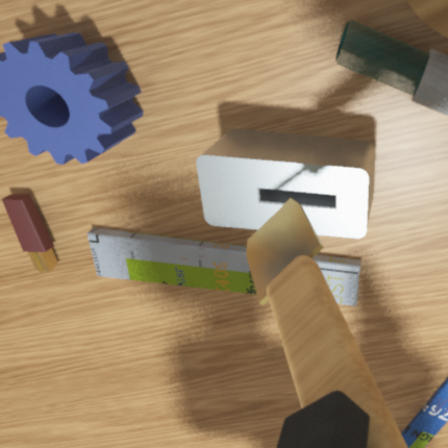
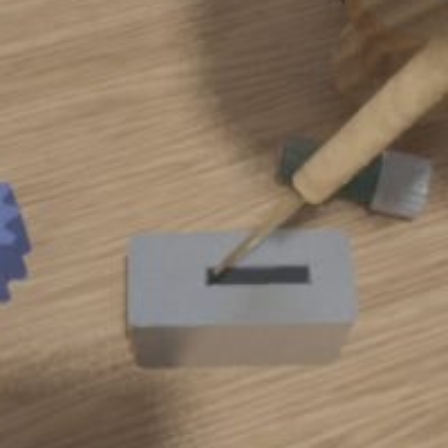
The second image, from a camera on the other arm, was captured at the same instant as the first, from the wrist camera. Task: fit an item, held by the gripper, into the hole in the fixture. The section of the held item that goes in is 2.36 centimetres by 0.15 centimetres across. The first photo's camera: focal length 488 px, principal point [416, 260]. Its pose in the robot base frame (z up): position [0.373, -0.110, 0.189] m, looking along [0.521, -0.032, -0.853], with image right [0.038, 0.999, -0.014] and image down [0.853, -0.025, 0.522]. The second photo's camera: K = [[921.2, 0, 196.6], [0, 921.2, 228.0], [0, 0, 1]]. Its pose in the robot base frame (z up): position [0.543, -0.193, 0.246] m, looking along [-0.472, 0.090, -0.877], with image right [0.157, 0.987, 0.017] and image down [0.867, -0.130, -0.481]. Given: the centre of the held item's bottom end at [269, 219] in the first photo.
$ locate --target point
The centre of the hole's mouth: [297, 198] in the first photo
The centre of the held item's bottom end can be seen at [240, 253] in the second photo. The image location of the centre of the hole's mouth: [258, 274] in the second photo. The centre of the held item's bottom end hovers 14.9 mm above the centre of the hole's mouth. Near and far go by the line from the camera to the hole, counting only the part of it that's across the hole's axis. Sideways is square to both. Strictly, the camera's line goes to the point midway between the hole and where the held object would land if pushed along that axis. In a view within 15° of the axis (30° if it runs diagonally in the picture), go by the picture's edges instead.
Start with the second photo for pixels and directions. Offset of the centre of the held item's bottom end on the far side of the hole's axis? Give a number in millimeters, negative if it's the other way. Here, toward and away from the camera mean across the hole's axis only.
-2.4
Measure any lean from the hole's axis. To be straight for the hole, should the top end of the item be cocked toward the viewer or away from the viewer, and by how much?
Toward the viewer, 6°
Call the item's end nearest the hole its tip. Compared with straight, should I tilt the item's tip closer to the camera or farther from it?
Farther from the camera.
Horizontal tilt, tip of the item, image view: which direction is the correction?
Right
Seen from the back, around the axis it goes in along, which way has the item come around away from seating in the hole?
Counterclockwise
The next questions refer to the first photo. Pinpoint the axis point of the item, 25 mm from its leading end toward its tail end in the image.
[284, 257]
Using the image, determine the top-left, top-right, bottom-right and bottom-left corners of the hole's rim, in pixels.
[258, 189], [335, 195], [335, 208], [259, 201]
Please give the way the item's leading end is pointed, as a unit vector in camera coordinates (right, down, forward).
[-0.40, -0.50, 0.77]
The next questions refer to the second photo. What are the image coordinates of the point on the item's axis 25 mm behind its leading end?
[292, 205]
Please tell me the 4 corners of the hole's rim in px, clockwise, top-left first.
[206, 267], [309, 265], [311, 282], [207, 284]
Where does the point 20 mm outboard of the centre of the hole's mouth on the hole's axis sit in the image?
[265, 238]
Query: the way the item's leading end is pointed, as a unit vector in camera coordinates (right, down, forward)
[-0.43, 0.46, 0.78]
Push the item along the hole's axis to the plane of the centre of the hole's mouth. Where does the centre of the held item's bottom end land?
[236, 279]
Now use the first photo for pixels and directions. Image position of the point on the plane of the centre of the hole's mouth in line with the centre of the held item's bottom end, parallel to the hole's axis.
[281, 200]
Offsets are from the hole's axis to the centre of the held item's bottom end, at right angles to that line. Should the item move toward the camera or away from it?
toward
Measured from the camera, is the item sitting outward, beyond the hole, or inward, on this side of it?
Outward
